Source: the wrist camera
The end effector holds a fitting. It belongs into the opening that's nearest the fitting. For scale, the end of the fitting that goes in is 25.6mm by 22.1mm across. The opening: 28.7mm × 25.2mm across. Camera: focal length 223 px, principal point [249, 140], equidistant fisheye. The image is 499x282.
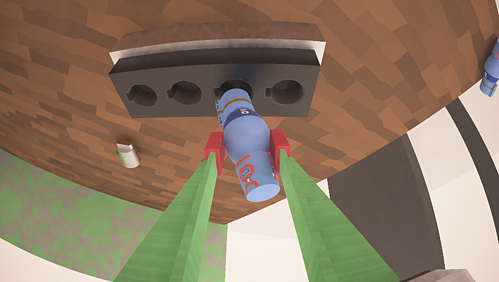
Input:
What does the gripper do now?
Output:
Tilt the fitting's back end 14° left and 6° farther from the camera, pivoting on its tip. Move the fitting 0.45 cm closer to the camera. Then slide it straight in.

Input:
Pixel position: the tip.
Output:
[234, 99]

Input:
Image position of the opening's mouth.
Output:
[235, 92]

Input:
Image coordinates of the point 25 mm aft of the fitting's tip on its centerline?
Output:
[241, 122]

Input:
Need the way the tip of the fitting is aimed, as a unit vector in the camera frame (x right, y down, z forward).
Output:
[-0.24, -0.75, 0.62]

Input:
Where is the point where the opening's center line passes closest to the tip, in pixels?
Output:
[235, 95]

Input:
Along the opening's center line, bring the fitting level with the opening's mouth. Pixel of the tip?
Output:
[234, 97]
